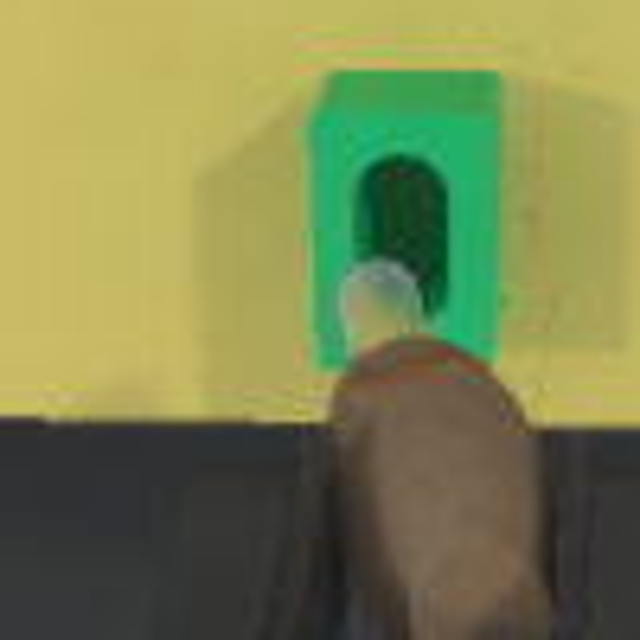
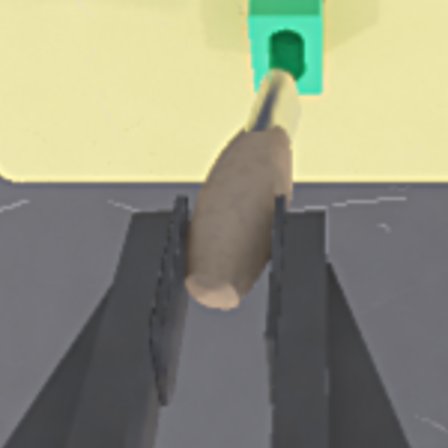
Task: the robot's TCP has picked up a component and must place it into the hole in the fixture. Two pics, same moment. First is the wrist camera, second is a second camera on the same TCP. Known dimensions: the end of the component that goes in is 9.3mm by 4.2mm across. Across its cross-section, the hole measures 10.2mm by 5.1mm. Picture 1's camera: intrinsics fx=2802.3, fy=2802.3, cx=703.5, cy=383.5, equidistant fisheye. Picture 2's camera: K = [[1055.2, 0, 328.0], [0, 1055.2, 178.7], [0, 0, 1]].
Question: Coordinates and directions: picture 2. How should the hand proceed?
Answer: Tilt the component's rear end 12.8° right, pivoting on its tip. Twist it 10.6° clockwise, as seen from its rear end. Shift the component 1.9 mm away from the camera. Then guide it straight in.
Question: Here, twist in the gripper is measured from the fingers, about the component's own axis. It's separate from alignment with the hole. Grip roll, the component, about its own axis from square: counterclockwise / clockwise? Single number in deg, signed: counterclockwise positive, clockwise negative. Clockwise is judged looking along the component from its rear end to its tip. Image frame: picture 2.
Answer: 10.7
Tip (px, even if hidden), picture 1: [387, 338]
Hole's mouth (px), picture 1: [402, 244]
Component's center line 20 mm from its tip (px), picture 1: [442, 502]
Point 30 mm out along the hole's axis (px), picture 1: [340, 476]
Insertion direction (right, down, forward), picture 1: [-0.01, -0.40, 0.92]
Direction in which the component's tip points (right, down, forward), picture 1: [-0.23, -0.39, 0.89]
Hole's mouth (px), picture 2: [286, 57]
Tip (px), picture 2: [283, 94]
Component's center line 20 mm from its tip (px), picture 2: [241, 211]
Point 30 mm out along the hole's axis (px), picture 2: [278, 231]
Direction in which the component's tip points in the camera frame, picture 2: [0.23, -0.75, 0.61]
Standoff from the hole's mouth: 9.0 mm
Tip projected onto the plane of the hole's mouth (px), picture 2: [285, 47]
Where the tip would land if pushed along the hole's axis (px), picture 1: [403, 276]
